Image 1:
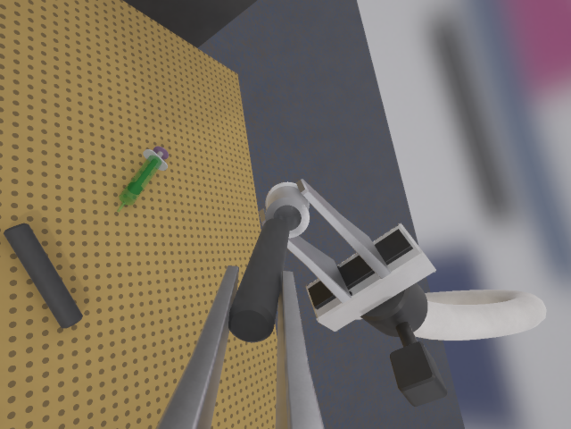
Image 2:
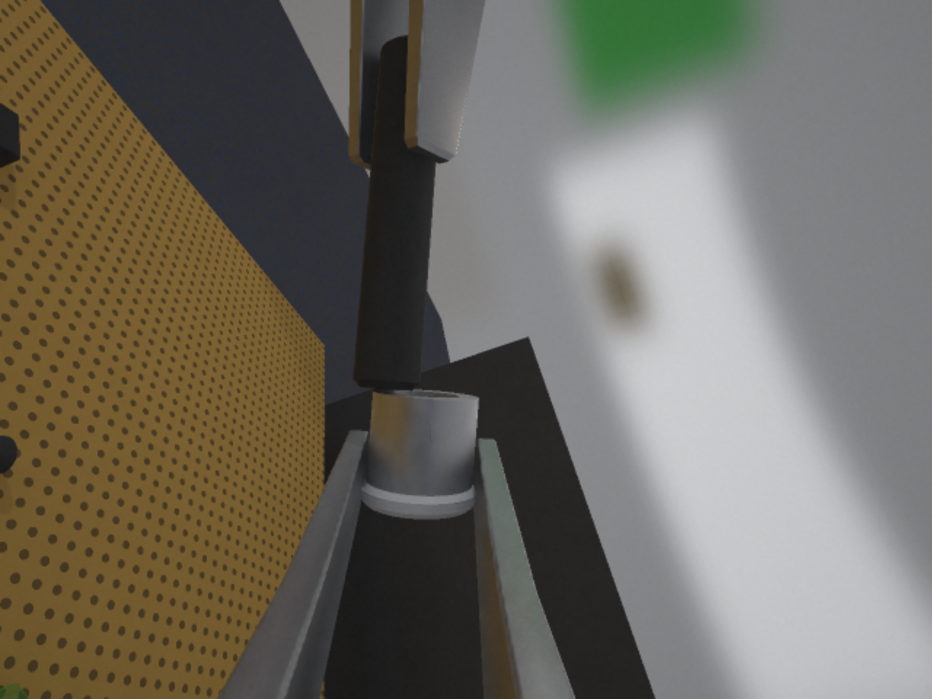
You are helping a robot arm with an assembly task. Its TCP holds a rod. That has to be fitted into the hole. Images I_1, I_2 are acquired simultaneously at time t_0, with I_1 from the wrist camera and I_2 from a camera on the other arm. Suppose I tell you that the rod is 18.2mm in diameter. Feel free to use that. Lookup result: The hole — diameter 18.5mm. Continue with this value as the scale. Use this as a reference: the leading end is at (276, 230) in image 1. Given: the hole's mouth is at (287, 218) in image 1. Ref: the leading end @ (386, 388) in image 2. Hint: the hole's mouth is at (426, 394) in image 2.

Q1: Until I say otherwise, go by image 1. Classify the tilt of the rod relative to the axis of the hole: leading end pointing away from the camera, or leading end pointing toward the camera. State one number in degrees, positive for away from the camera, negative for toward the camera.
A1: +4
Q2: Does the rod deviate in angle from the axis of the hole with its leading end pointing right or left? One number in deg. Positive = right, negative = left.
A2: +4
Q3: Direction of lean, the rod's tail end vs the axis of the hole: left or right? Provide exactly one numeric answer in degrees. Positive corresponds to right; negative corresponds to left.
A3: -4
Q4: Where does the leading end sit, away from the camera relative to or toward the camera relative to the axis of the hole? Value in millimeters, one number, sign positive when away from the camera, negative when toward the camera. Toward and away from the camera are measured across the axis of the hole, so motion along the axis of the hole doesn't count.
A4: +8.6
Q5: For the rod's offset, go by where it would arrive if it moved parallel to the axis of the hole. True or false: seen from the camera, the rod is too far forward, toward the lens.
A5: False
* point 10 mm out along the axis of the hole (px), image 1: (287, 224)
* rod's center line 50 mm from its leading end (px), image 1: (266, 265)
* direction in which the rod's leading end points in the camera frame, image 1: [0.07, -0.32, 0.94]
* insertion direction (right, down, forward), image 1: [0.01, -0.38, 0.92]
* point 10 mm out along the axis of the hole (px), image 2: (429, 358)
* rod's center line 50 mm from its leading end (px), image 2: (400, 211)
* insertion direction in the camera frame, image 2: [-0.08, 1.00, -0.01]
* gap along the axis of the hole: 0.8 mm
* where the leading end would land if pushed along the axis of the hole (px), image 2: (386, 391)
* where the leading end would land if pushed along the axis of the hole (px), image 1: (276, 229)
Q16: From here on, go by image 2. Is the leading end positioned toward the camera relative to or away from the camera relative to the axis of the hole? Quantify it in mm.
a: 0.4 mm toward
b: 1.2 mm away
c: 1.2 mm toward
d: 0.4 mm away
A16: c
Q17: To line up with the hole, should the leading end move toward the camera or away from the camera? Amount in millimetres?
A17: away, 1.2 mm
